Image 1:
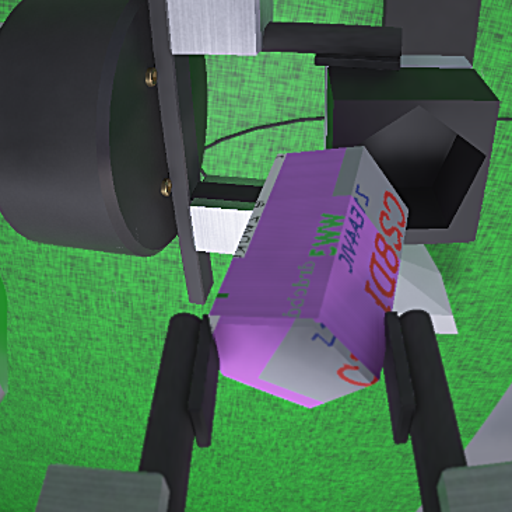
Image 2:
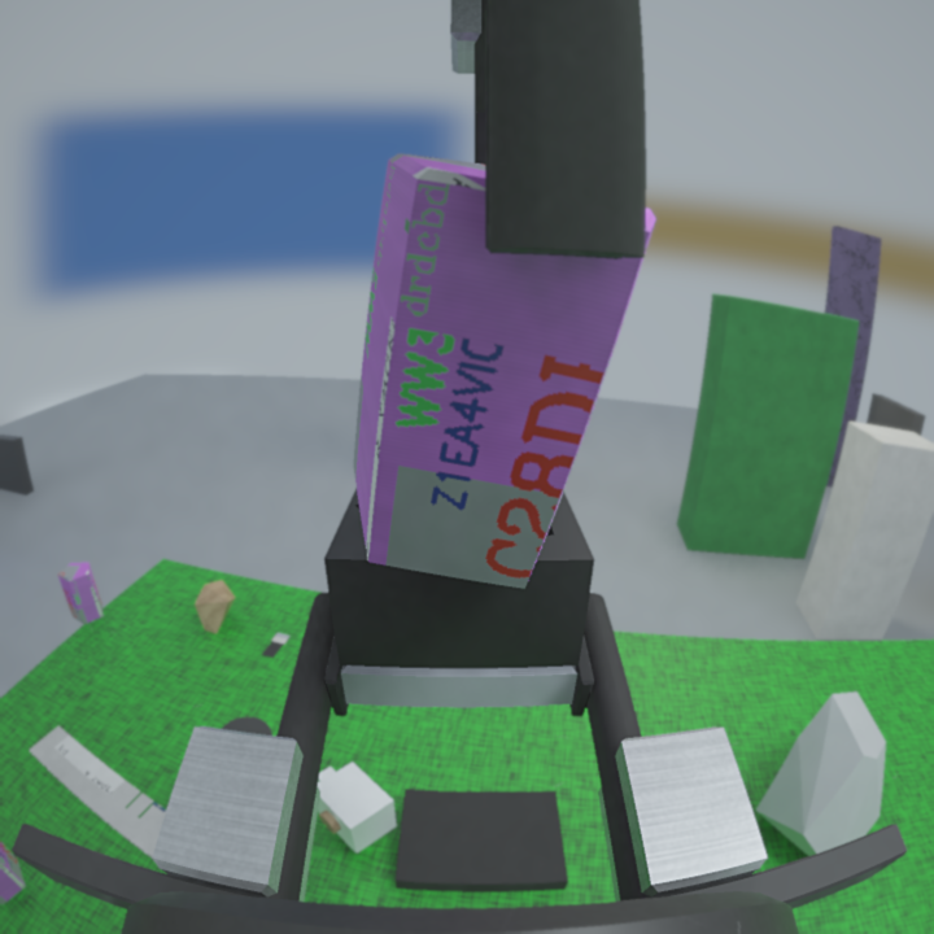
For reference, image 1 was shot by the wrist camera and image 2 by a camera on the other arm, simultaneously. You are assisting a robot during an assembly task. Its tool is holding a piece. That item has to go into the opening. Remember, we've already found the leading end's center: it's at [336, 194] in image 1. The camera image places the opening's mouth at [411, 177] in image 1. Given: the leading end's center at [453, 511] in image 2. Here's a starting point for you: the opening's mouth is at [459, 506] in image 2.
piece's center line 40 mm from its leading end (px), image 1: [291, 347]
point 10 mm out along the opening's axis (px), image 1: [420, 201]
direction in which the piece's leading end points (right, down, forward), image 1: [0.23, -0.65, 0.73]
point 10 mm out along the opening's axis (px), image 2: [459, 452]
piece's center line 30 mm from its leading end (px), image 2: [501, 304]
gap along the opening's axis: 7.6 mm
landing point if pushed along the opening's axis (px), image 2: [453, 559]
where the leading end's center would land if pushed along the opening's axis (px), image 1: [334, 176]
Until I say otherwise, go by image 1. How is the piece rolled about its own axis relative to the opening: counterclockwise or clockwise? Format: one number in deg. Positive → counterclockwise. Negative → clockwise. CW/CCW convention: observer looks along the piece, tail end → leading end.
-20.3
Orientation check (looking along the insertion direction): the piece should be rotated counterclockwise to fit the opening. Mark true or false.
True
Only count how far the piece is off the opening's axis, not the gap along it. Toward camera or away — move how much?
5.7 mm away from the camera.
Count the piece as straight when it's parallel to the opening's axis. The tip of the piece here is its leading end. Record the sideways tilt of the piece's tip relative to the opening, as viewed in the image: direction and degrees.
Right, 17.4°
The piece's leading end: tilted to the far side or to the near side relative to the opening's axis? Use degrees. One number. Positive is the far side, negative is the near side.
-5.9
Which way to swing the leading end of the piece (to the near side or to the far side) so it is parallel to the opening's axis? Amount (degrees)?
far side, 5.9°
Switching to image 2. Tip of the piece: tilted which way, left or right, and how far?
9.9° to the left
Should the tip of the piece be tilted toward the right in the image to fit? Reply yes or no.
yes
